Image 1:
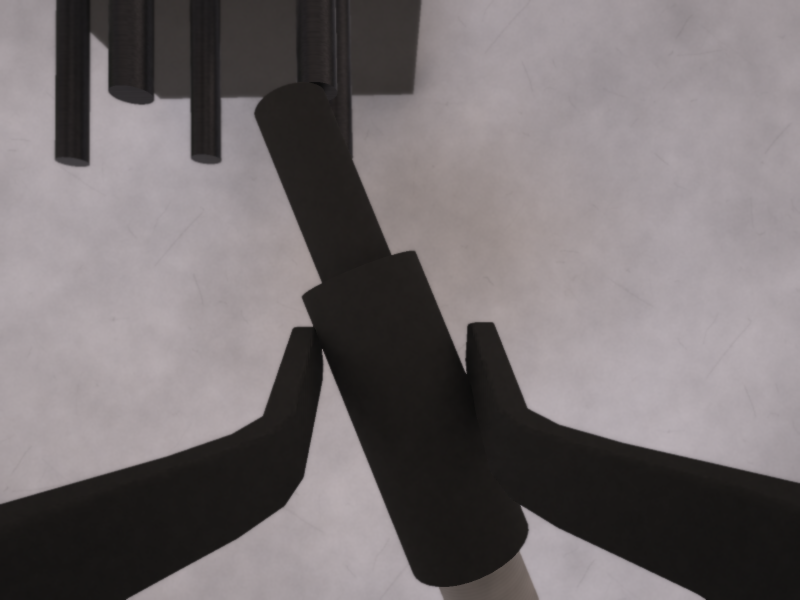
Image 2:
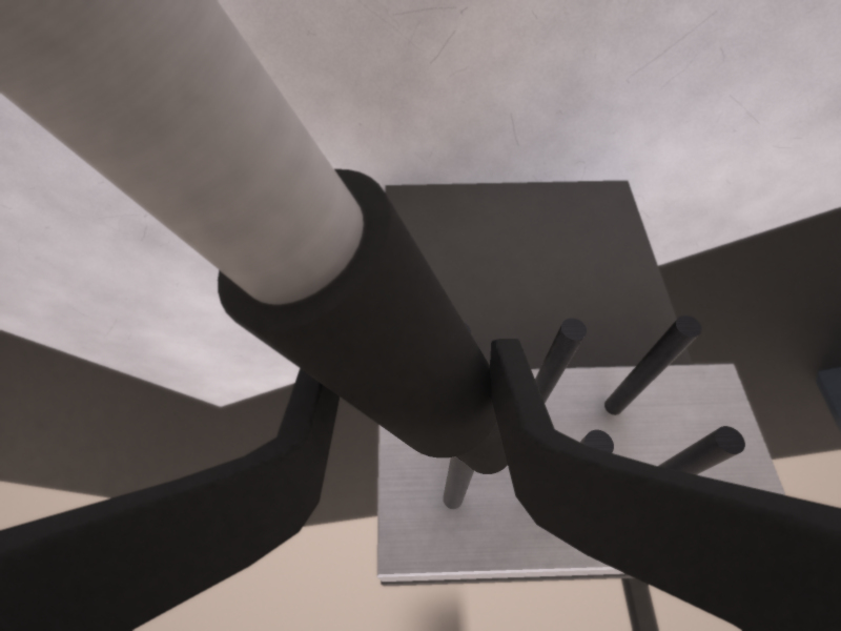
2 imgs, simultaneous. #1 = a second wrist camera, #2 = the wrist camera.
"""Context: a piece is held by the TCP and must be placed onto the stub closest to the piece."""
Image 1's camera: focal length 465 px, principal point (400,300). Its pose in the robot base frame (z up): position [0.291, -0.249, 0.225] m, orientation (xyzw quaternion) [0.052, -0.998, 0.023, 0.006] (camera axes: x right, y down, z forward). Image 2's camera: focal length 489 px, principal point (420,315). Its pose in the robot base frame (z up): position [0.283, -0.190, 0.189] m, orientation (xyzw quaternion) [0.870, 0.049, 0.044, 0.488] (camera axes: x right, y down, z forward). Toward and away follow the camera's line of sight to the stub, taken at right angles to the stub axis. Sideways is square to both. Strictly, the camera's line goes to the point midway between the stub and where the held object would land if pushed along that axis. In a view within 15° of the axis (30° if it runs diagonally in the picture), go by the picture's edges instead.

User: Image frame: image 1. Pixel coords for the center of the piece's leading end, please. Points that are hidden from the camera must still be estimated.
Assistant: (289,103)

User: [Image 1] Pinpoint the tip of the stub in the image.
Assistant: (317,92)

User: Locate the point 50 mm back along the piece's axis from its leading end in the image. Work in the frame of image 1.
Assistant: (432,454)

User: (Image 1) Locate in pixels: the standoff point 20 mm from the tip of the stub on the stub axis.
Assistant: (319,239)

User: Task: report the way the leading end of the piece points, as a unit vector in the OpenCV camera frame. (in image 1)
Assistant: [-0.38, -0.92, 0.03]

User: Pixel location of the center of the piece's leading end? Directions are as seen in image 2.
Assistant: (488,447)

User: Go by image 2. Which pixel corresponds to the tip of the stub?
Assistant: (467,447)

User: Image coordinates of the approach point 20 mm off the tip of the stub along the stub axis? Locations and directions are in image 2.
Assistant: (478,409)

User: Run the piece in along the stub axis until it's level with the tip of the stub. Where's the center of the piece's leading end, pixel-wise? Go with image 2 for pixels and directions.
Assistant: (487,449)

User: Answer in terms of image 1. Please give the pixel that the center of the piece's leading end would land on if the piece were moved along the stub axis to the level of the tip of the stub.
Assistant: (289,90)

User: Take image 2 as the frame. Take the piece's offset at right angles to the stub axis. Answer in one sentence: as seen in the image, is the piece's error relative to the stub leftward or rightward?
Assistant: Its error is rightward.

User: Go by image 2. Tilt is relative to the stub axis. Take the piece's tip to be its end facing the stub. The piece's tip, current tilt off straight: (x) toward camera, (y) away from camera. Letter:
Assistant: y

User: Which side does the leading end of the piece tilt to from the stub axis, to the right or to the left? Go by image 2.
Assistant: Right
